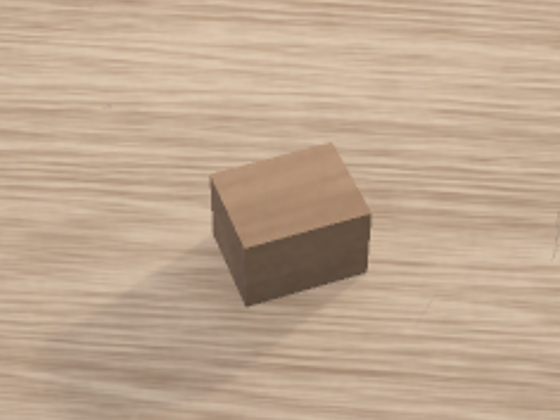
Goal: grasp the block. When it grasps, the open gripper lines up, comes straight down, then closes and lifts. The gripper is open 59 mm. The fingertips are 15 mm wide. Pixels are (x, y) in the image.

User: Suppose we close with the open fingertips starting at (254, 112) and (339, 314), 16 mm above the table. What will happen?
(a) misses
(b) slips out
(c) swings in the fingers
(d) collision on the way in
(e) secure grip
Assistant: e
